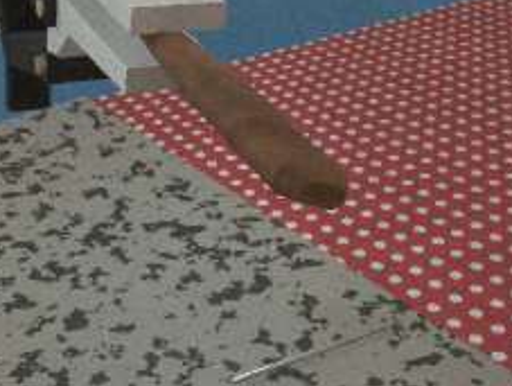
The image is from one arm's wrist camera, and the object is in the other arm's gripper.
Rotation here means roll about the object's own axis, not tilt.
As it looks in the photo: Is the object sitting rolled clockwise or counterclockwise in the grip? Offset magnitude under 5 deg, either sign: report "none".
clockwise
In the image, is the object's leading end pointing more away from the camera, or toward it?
toward
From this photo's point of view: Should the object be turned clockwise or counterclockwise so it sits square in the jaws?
counterclockwise
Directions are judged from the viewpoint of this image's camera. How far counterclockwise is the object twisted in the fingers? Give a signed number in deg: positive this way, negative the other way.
-21.9
